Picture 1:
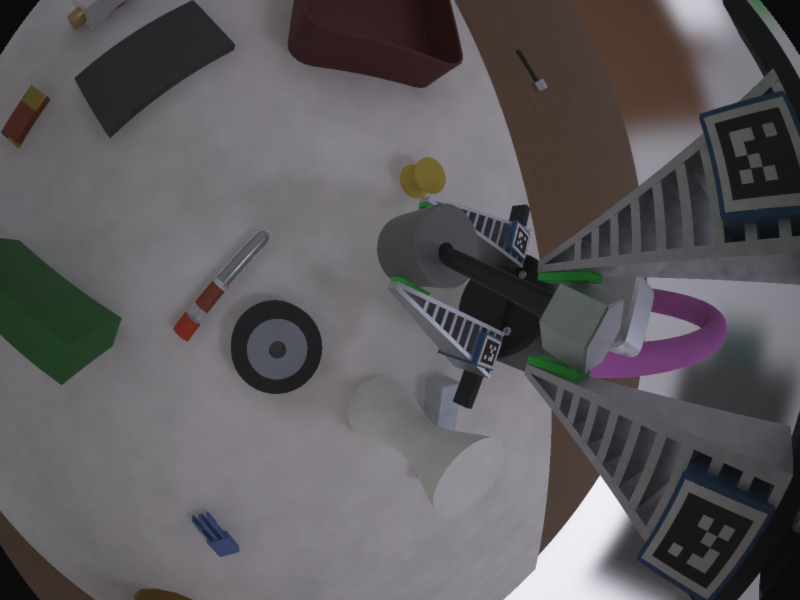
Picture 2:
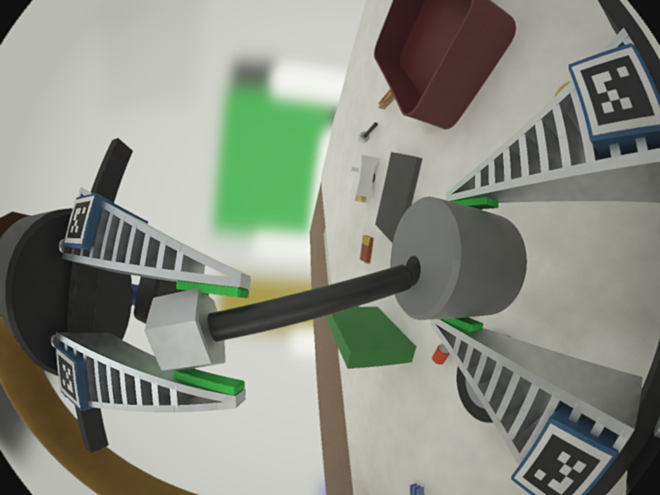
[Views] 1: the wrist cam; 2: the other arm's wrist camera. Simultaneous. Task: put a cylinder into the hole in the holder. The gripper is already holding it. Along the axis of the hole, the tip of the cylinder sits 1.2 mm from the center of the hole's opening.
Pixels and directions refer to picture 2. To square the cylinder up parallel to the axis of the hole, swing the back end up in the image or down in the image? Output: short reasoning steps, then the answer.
Tip at (408, 276)
50 mm back along its center line: (220, 325)
If it were straight, that would be at (214, 258)
The difference has a component of 65.8 px down in the image
At about 4.16 px/mm, that's 65.8 / 4.16 = 15.8 mm
Its back end leans asin(15.8 / 50) = 18° that way, so its tip points up in the image
So: Up
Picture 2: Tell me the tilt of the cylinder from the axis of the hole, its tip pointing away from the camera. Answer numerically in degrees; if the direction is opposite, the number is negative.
1
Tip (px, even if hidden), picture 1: (447, 256)
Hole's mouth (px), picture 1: (446, 253)
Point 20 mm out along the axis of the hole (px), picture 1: (485, 250)
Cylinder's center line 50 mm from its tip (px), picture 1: (555, 310)
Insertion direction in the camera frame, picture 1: [-0.53, -0.07, 0.85]
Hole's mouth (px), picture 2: (412, 270)
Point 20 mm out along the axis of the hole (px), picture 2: (342, 265)
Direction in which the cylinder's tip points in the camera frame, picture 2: [0.95, -0.22, 0.24]
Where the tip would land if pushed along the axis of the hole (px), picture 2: (411, 276)
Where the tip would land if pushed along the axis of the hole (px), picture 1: (445, 256)
